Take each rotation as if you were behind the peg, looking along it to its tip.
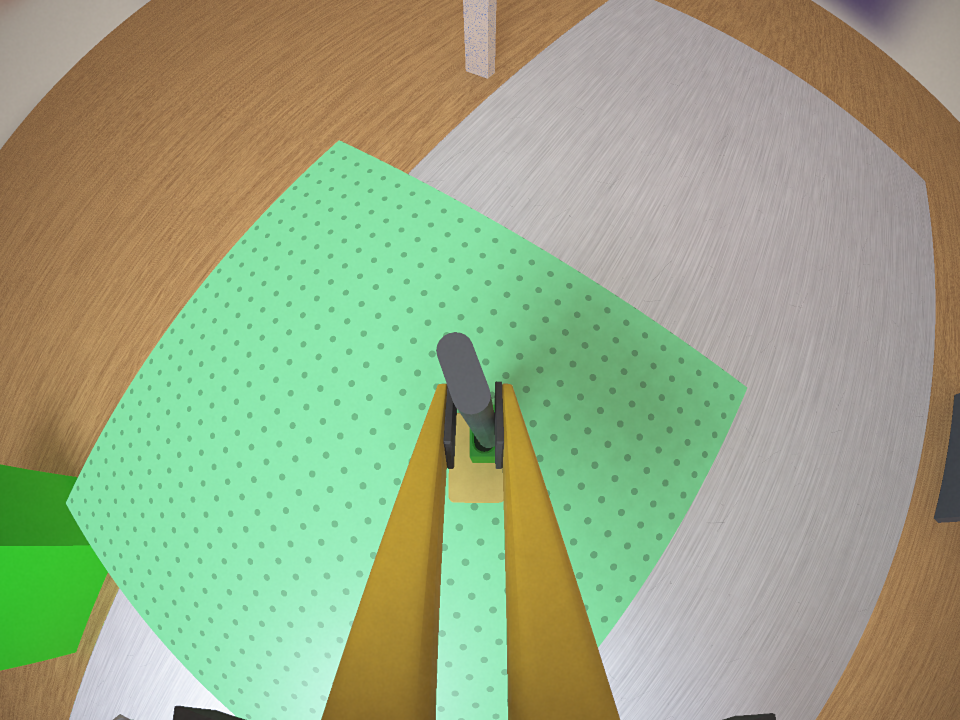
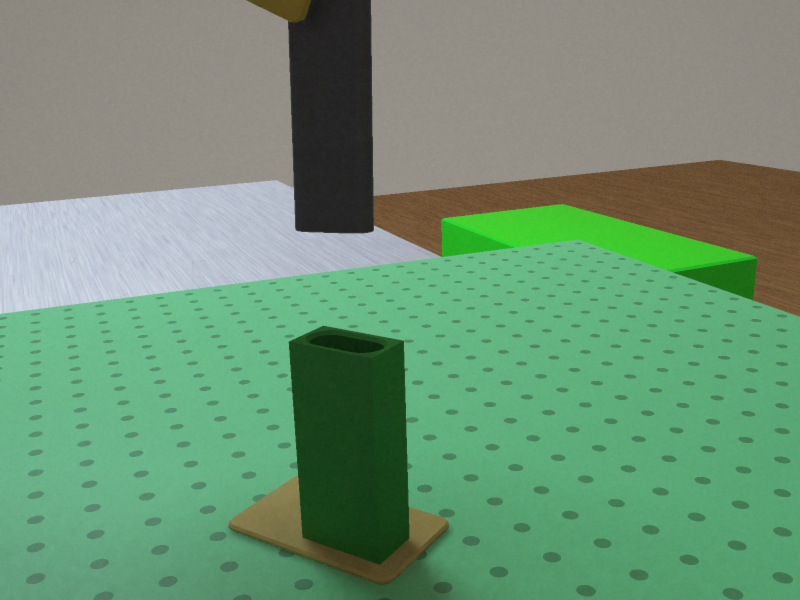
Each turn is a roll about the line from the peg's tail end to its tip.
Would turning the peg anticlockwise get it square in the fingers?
No
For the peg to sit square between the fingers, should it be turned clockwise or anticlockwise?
Clockwise
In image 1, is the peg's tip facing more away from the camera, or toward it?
Away
